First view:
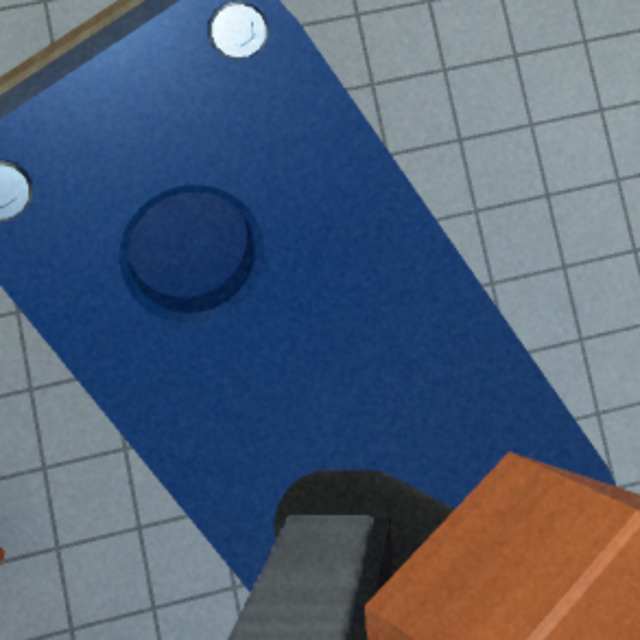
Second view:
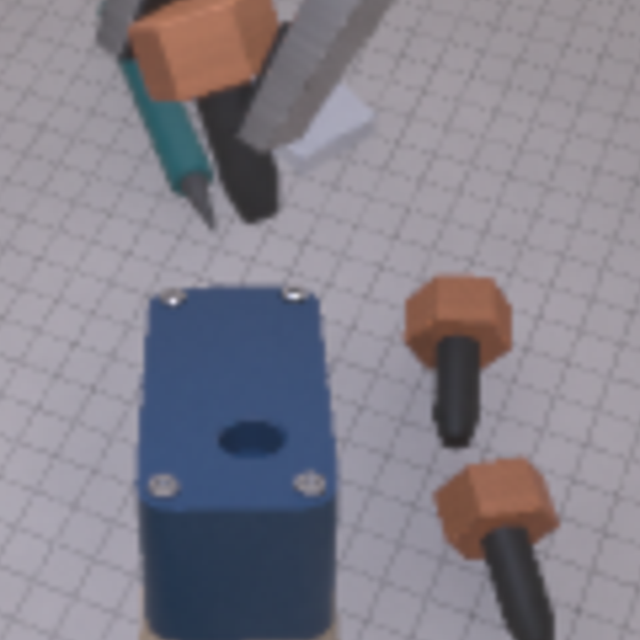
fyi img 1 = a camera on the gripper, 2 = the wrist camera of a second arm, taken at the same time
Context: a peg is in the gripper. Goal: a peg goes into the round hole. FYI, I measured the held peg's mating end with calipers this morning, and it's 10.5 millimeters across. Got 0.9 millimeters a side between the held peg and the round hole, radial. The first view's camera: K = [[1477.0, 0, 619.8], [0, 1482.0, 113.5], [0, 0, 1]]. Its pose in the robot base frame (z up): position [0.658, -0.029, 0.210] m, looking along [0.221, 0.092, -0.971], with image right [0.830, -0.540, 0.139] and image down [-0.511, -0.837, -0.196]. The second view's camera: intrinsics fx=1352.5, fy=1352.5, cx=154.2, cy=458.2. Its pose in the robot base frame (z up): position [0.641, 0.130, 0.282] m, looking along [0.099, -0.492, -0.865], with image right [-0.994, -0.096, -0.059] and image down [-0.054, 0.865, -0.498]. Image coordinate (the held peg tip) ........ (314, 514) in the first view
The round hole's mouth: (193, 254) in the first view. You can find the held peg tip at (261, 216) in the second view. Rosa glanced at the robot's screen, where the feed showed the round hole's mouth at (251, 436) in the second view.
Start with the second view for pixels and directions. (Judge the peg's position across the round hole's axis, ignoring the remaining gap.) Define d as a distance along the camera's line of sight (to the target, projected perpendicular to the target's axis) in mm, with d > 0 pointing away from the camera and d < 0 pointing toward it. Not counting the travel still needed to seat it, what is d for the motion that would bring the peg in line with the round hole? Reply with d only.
-14.1
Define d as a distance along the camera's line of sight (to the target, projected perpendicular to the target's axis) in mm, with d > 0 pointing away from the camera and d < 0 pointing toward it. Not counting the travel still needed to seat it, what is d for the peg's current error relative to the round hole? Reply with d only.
14.1
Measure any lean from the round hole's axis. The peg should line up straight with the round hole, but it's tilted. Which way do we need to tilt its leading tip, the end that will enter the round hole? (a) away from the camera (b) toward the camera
a
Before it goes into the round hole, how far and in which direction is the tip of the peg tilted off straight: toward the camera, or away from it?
12° toward the camera
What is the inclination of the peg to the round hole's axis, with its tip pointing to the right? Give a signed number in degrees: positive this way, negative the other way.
17
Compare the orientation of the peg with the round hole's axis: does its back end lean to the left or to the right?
left
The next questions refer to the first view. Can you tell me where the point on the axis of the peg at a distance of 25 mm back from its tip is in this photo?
(505, 630)
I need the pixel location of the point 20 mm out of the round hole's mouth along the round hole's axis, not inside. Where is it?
(211, 298)
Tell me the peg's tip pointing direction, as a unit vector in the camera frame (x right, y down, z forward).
[-0.65, -0.10, 0.75]
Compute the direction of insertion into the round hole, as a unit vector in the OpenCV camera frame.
[-0.35, -0.10, 0.93]
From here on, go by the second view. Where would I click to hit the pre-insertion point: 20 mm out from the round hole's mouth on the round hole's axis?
(250, 350)
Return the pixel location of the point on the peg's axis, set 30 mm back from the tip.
(212, 56)
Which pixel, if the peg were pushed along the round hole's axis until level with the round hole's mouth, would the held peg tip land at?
(262, 393)
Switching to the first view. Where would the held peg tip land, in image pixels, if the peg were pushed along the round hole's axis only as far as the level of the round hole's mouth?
(254, 375)
